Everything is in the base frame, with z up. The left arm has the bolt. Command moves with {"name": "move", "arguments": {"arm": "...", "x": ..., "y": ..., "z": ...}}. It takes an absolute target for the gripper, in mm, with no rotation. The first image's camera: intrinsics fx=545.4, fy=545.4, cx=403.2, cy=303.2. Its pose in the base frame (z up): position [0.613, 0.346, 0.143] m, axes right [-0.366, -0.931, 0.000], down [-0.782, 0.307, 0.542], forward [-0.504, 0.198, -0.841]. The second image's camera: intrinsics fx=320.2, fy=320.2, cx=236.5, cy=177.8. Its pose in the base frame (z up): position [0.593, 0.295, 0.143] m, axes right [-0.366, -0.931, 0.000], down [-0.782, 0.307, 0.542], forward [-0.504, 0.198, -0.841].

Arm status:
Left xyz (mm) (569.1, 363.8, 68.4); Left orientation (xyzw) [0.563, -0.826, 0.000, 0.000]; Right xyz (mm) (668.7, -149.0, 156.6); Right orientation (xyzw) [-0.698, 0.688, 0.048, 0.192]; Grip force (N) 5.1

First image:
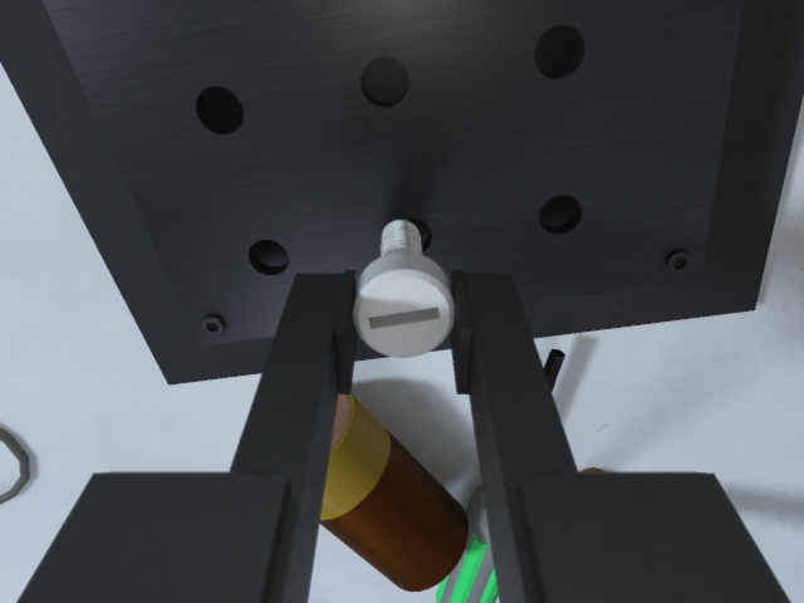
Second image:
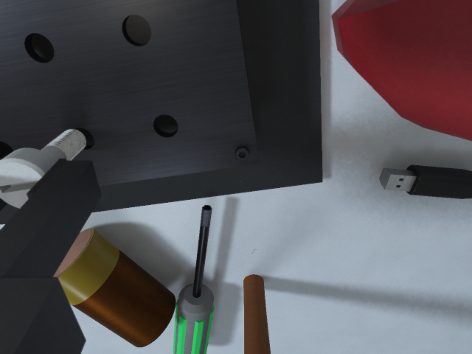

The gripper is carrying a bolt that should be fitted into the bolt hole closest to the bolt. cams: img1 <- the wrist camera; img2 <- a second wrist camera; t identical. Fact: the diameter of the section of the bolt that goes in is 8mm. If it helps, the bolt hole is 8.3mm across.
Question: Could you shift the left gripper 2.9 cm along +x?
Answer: {"name": "move", "arguments": {"arm": "left", "x": 598.1, "y": 363.8, "z": 68.4}}
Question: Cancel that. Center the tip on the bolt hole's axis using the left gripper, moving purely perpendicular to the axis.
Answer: {"name": "move", "arguments": {"arm": "left", "x": 568.2, "y": 361.8, "z": 68.4}}
